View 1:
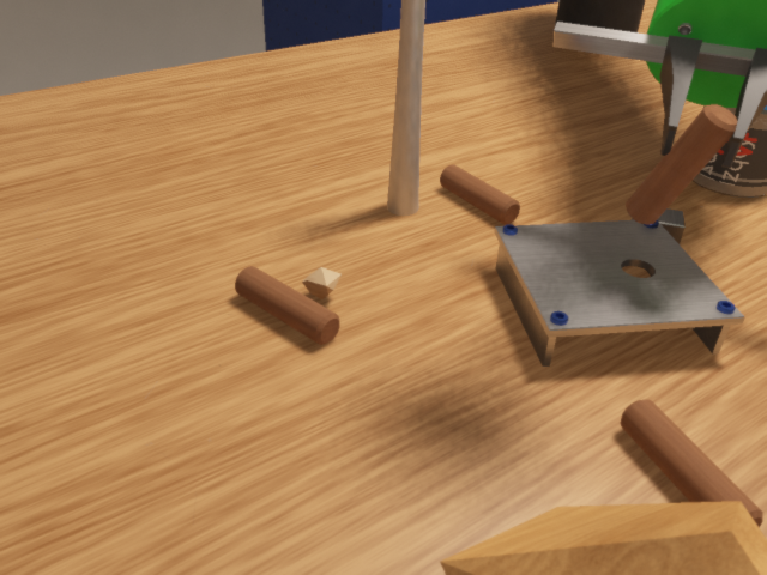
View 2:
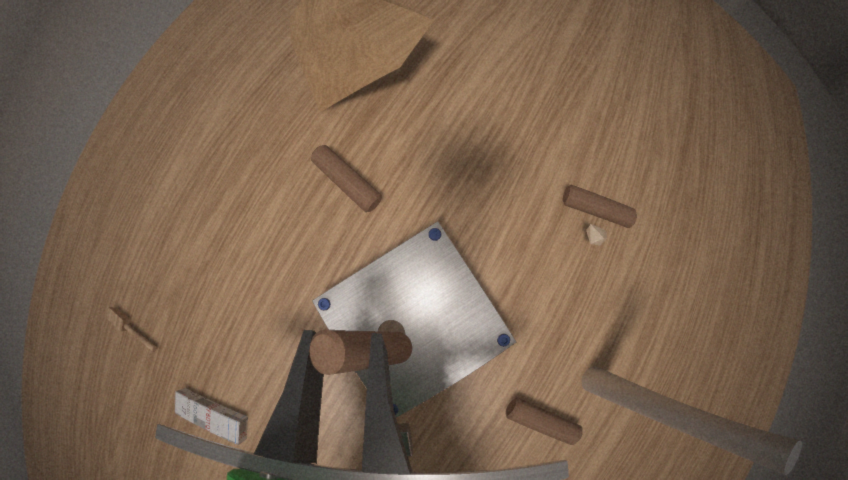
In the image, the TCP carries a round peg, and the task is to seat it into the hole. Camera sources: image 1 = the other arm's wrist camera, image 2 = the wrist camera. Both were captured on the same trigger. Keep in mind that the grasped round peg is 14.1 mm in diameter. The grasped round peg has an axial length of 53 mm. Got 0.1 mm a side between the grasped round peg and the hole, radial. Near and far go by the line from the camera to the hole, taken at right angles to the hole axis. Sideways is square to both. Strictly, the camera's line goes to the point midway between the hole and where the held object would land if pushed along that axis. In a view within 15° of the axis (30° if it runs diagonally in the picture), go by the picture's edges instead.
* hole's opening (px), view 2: (391, 333)
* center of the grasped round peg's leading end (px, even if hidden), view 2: (399, 347)
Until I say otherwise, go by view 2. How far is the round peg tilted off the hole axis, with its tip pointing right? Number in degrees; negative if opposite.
21.4
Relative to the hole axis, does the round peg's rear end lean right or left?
left
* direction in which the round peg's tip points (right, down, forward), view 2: [0.36, 0.26, 0.89]
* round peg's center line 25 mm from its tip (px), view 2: (370, 349)
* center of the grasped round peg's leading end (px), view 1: (638, 214)
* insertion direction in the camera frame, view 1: [-0.03, 0.81, 0.58]
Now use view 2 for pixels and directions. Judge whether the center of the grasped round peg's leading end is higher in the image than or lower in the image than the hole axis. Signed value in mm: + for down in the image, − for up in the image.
3.5
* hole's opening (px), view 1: (638, 268)
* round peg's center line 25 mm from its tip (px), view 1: (676, 170)
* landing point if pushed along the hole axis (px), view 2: (402, 340)
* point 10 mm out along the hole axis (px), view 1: (643, 248)
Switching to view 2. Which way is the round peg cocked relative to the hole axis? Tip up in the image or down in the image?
down
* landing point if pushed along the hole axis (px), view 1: (625, 260)
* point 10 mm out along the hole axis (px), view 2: (389, 335)
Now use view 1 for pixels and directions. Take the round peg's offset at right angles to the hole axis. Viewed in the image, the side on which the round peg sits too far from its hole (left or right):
Left
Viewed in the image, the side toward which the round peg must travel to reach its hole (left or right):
Right
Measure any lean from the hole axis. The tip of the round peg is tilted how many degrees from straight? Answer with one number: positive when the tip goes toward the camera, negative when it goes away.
-6.4°
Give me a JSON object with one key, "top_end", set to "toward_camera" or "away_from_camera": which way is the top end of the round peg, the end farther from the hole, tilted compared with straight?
{"top_end": "toward_camera"}
